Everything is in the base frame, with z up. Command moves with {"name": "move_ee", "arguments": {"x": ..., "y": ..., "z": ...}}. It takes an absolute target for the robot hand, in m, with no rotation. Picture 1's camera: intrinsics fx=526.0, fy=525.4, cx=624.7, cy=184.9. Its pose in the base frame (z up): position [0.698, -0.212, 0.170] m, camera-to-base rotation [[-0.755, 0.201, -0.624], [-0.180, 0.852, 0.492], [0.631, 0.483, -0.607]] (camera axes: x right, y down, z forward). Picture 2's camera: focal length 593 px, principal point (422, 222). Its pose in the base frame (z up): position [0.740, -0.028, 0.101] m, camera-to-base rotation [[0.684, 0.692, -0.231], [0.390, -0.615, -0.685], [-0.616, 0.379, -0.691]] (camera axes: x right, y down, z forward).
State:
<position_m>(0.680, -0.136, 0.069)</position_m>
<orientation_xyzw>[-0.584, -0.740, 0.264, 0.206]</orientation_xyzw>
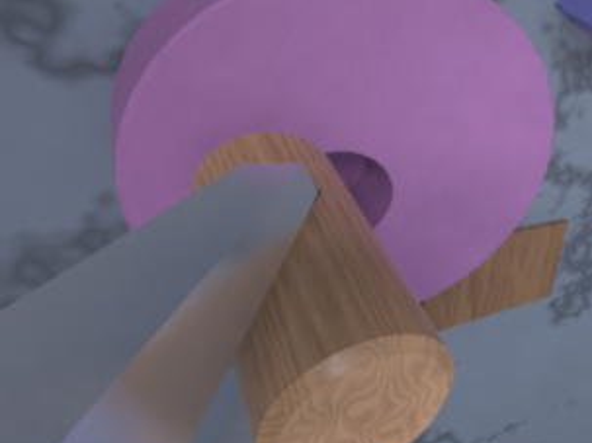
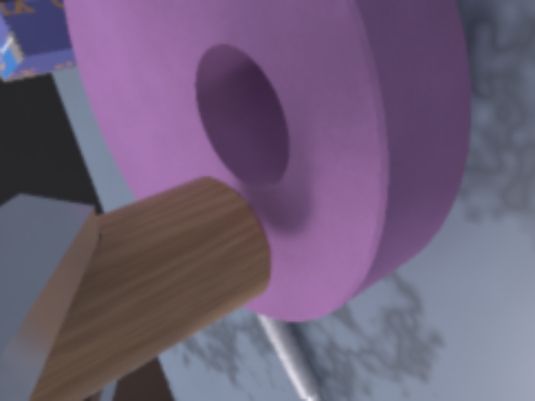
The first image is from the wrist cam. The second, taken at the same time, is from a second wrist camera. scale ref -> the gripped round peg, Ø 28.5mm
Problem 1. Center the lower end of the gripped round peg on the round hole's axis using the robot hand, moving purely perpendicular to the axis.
{"name": "move_ee", "arguments": {"x": 0.663, "y": -0.120, "z": 0.069}}
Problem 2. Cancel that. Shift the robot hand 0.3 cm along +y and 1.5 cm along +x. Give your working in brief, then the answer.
Now at (0.680, -0.136, 0.069)
Move by (0.015, 0.003, 0.000)
x: 0.680 + 0.015 = 0.695
y: -0.136 + 0.003 = -0.133
z: 0.069 + 0.000 = 0.069
So: {"name": "move_ee", "arguments": {"x": 0.695, "y": -0.133, "z": 0.069}}
